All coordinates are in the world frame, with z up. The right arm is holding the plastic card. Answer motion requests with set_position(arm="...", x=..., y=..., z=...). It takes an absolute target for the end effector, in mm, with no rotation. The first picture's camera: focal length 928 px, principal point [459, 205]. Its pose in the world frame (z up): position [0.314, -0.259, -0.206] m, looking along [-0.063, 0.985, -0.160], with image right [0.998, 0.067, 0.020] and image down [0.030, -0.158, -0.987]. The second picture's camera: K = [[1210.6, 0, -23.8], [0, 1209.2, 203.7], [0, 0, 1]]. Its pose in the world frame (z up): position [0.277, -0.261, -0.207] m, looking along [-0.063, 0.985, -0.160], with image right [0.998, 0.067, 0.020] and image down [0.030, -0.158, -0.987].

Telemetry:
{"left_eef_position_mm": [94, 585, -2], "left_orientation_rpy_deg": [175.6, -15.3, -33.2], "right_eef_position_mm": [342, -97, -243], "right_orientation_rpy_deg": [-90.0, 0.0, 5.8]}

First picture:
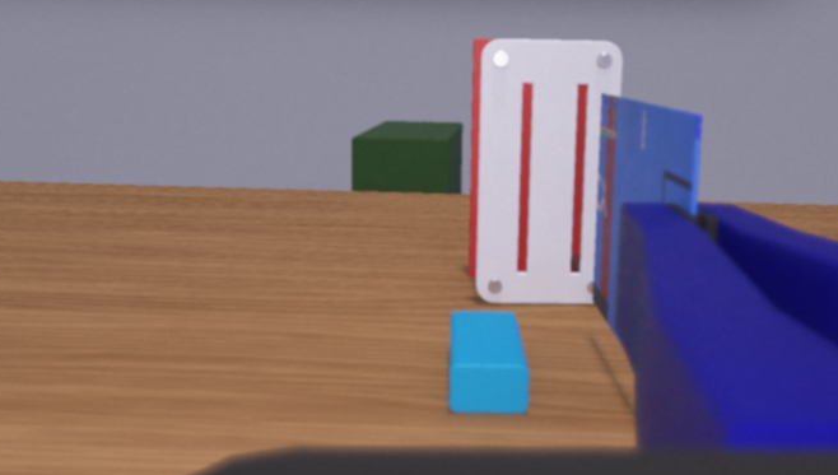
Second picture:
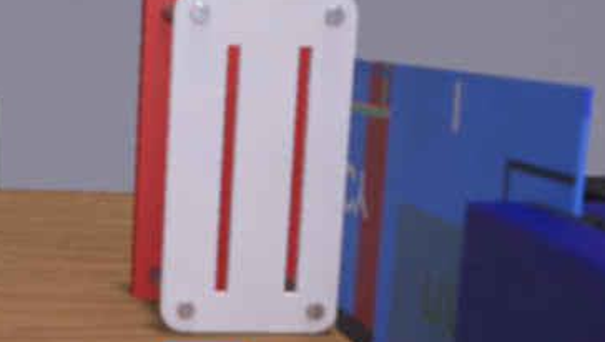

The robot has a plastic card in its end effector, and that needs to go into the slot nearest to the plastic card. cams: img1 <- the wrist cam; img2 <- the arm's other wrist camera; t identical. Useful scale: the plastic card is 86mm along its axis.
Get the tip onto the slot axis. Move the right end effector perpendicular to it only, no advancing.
set_position(arm="right", x=342, y=-97, z=-243)
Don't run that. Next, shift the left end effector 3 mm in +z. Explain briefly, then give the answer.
Now at [94, 585, -2]
Move by [0, 0, 3]
x: 94 + 0 = 94
y: 585 + 0 = 585
z: -2 + 3 = 1
So: set_position(arm="left", x=94, y=585, z=1)
